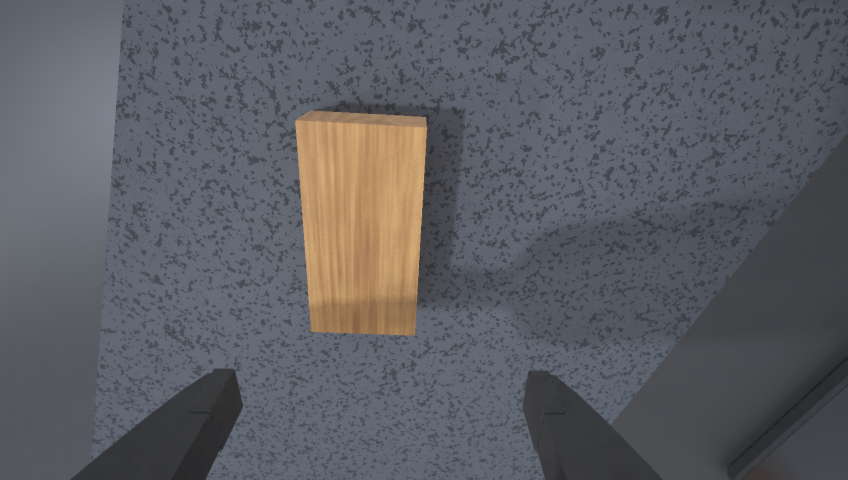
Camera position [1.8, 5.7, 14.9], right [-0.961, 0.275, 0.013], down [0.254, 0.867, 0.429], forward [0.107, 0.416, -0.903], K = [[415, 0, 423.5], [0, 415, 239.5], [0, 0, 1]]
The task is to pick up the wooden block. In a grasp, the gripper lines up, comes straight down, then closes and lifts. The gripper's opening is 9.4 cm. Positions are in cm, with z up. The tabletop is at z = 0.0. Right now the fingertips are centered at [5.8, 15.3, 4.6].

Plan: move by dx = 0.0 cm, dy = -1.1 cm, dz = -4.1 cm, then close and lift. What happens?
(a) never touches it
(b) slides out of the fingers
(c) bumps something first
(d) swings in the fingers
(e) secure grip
e

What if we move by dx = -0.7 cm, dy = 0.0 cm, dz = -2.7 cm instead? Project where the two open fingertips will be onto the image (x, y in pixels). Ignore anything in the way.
[282, 332] and [526, 333]

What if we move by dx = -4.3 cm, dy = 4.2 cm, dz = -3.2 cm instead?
[404, 380] and [621, 381]

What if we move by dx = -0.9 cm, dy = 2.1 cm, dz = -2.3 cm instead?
[307, 377] and [542, 378]

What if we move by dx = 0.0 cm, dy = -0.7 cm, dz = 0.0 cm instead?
[229, 372] and [521, 373]

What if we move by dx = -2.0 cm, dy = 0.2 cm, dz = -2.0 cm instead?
[312, 339] and [566, 341]

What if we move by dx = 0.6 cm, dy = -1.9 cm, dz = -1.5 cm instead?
[215, 318] and [488, 320]

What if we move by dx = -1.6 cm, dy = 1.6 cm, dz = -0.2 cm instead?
[306, 407] and [577, 408]
